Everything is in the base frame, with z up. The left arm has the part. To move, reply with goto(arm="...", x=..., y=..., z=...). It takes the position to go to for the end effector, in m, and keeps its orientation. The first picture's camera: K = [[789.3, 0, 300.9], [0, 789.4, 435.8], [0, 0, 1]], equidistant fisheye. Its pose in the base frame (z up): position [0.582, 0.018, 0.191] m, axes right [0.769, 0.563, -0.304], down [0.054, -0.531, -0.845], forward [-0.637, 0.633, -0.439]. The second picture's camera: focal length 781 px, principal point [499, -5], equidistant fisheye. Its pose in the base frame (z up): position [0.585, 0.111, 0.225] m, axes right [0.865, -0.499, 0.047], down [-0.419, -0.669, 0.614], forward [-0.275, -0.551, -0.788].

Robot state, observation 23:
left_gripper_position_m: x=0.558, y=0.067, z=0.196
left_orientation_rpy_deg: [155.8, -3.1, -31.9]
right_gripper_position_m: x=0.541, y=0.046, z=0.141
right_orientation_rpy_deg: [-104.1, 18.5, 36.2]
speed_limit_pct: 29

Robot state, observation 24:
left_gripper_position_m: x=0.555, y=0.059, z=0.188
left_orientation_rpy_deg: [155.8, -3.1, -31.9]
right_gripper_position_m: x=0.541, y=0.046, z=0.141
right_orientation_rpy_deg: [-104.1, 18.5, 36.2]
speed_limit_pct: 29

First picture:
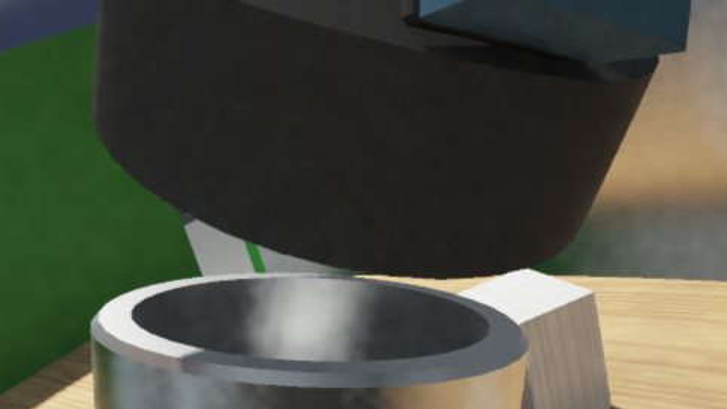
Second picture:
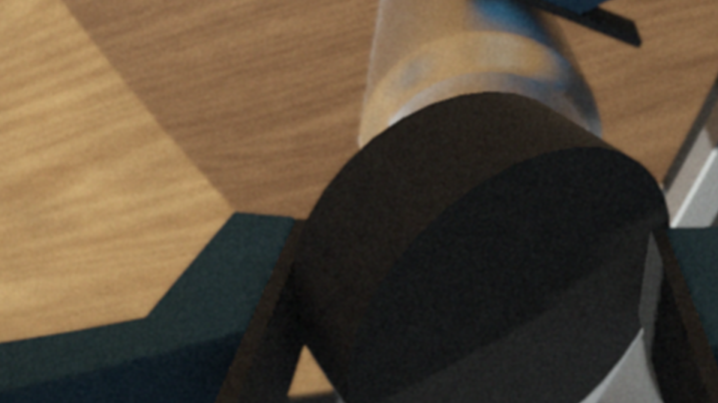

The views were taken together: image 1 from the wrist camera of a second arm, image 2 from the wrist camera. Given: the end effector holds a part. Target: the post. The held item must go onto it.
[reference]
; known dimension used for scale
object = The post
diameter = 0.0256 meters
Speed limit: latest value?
29%
